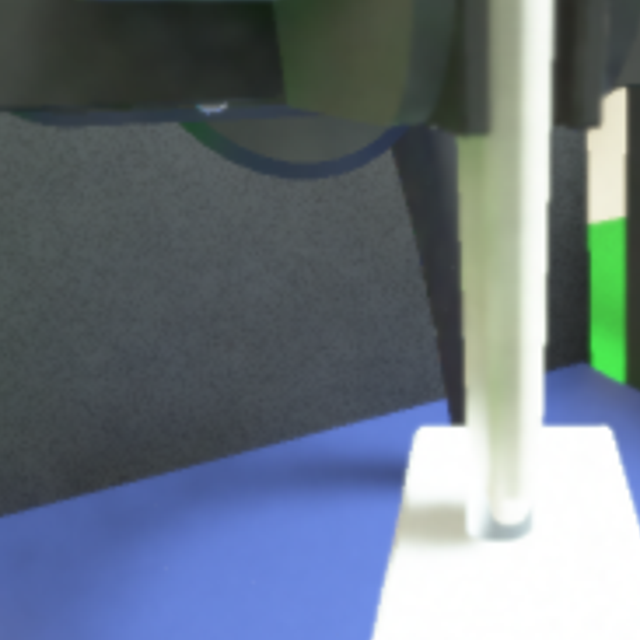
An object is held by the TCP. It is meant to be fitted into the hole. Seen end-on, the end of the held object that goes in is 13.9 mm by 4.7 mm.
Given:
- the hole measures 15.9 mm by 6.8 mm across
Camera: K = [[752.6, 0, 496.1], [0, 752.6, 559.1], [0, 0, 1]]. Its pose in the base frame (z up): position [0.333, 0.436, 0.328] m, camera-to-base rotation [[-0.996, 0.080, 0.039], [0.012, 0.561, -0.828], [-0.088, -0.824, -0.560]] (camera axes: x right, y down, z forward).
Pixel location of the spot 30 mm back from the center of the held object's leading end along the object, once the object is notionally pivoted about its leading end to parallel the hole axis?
(499, 160)

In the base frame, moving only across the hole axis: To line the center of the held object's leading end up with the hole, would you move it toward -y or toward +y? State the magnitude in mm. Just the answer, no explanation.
-y, 3.5 mm

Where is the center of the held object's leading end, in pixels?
(502, 501)

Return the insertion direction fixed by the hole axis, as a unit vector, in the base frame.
[0.08, -0.01, -1.00]

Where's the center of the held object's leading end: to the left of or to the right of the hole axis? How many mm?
0.0 mm

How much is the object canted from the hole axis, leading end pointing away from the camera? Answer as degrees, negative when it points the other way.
0

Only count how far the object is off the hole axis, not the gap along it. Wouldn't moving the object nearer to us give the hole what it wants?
No

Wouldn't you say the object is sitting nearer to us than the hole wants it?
Yes

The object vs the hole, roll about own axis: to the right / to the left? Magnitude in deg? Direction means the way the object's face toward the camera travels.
Right, 13 degrees

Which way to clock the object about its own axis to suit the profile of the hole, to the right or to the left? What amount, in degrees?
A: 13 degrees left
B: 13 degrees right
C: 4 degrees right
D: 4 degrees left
A

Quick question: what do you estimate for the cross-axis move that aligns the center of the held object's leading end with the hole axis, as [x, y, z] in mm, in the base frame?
[0.0, -3.5, 0.0]

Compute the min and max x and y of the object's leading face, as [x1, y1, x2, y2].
[482, 481, 523, 522]

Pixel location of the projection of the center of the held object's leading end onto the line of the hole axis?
(501, 483)

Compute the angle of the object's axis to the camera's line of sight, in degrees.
60 degrees

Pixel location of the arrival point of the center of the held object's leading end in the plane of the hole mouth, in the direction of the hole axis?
(502, 519)

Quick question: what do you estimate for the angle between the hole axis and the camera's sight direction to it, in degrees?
59 degrees
